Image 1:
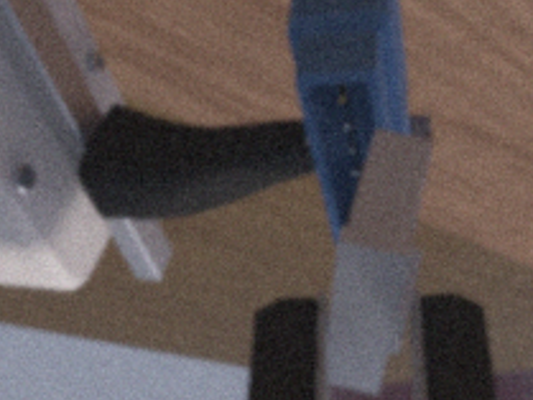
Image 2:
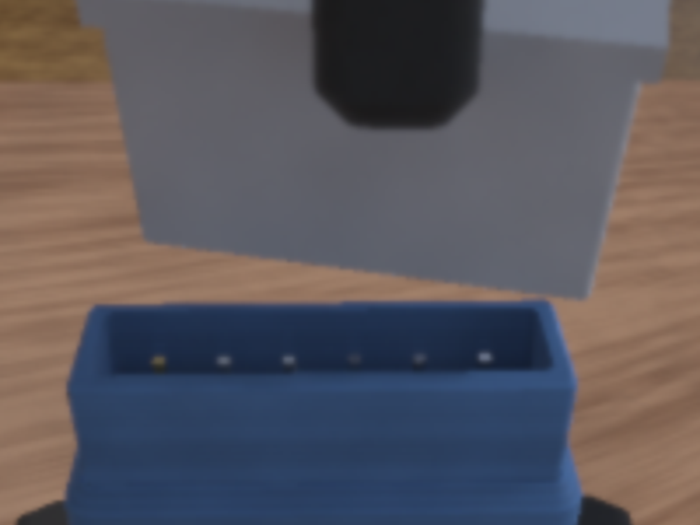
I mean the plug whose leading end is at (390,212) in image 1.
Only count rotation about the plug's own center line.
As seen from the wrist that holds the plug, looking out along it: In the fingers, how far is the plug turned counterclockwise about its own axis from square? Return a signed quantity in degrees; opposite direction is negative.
-6.5
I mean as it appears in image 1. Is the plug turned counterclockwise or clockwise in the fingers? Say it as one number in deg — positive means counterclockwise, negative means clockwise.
-6.5
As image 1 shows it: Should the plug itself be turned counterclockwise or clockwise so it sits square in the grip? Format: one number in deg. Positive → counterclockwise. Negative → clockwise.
6.5
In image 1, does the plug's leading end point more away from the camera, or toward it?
Away
